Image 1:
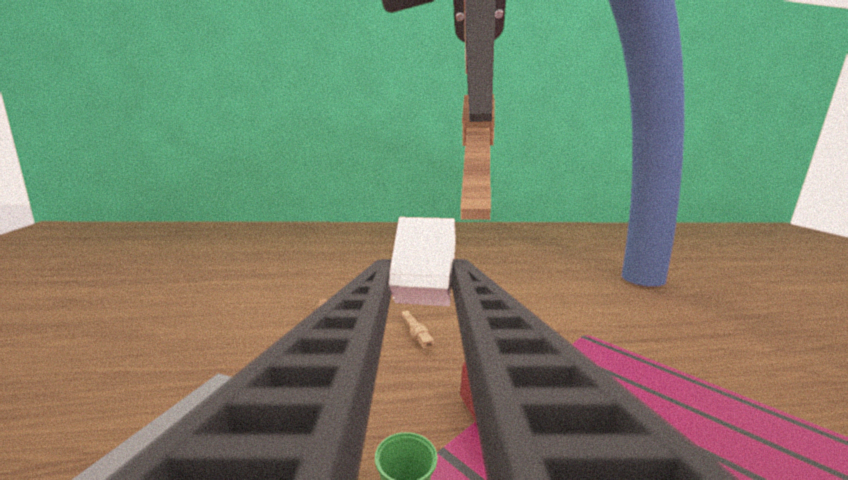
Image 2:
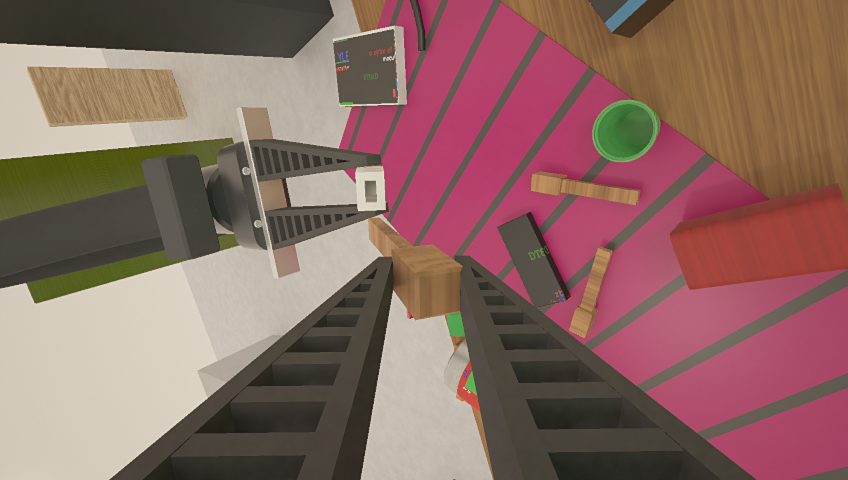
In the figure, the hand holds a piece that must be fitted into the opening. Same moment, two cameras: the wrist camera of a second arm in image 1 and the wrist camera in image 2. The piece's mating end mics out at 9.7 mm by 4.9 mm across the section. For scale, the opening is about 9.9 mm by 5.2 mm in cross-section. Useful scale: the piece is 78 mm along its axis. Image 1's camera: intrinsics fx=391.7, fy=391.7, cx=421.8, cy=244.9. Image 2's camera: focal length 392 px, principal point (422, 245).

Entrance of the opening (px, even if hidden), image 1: (428, 229)
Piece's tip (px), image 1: (475, 214)
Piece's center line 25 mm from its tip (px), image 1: (476, 171)
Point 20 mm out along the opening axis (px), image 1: (433, 183)
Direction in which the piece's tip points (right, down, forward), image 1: [-0.12, 0.71, -0.70]
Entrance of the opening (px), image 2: (370, 191)
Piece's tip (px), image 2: (373, 228)
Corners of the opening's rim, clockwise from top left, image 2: (364, 180), (376, 180), (377, 202), (365, 202)
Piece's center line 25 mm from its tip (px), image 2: (388, 242)
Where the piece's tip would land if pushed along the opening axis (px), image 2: (373, 224)
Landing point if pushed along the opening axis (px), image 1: (474, 232)

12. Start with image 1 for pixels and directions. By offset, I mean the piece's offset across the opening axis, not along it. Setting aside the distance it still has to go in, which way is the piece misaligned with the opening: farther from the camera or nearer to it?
Nearer

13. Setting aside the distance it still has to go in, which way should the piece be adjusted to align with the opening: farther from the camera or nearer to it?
Farther

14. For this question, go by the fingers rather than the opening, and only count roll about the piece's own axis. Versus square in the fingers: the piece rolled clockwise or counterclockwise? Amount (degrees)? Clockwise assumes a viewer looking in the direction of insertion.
0°

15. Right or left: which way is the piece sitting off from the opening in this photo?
right

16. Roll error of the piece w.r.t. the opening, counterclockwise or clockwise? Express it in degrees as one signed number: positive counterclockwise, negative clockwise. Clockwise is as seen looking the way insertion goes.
-1

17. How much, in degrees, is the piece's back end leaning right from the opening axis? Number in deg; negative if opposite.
0

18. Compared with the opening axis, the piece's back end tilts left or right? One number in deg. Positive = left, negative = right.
0

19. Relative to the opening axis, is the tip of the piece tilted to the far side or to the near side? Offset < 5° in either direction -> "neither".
Near side
